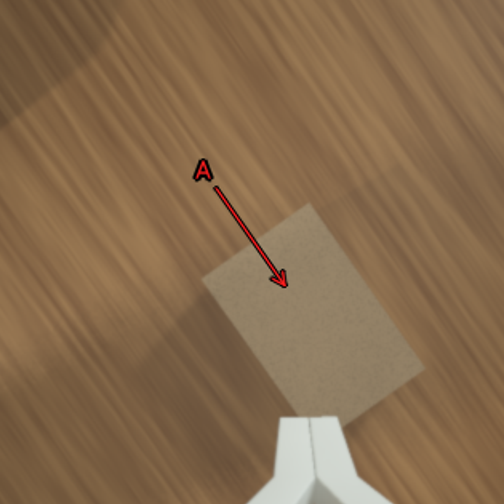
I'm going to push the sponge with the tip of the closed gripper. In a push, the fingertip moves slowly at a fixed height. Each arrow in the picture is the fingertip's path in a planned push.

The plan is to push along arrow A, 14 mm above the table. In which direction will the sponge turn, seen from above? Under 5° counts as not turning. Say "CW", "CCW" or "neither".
neither
